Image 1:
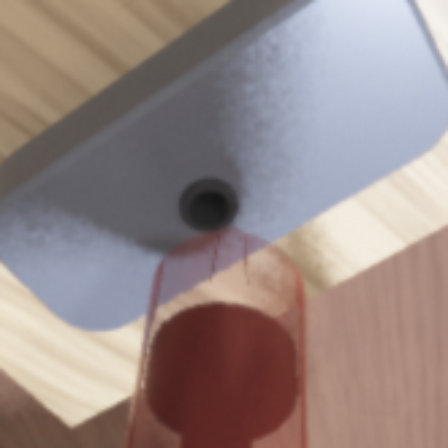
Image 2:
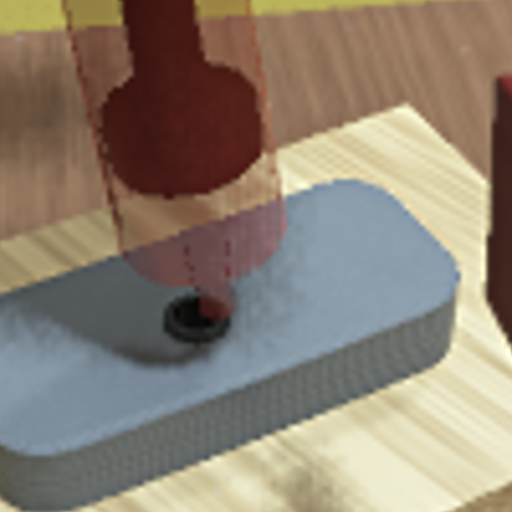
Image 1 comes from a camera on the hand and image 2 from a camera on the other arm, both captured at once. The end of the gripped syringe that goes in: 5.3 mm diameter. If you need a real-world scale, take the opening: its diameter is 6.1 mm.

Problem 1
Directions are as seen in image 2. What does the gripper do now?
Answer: Swing the gripped syringe's rear end 8° to the right, pivoting on its leading end. Shift the gripped syringe 2.8 mm to the left and 3.0 mm further from the camera. Then push it straight in.
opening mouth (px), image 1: [209, 209]
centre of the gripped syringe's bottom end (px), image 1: [232, 238]
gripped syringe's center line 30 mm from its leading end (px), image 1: [221, 379]
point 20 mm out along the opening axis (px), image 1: [221, 294]
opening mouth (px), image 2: [196, 314]
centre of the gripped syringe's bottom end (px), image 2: [218, 309]
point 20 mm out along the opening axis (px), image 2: [195, 197]
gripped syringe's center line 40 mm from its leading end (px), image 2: [167, 54]
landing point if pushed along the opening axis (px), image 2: [218, 329]
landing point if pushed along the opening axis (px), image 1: [229, 224]

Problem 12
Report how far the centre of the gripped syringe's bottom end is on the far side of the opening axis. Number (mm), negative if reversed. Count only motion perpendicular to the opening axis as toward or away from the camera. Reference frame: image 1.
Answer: 3.2

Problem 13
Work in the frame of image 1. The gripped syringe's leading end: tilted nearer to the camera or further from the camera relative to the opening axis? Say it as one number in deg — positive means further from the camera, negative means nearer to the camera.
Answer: 1

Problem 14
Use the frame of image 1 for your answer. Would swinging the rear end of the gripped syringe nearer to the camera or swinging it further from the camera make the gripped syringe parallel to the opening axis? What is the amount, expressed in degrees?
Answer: further, 1°
